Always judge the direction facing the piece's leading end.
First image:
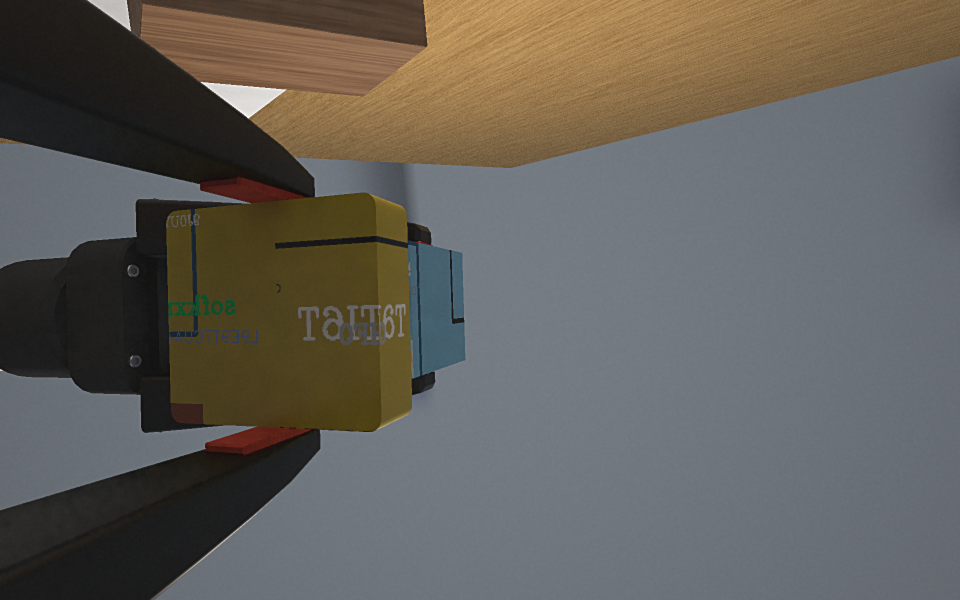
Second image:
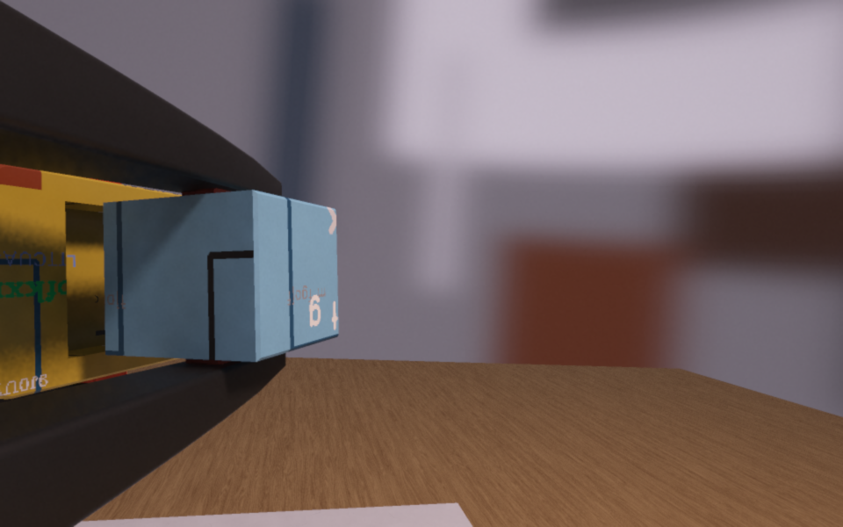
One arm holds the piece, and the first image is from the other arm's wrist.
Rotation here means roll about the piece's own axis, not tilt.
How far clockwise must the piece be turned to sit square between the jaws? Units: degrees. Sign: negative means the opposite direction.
0
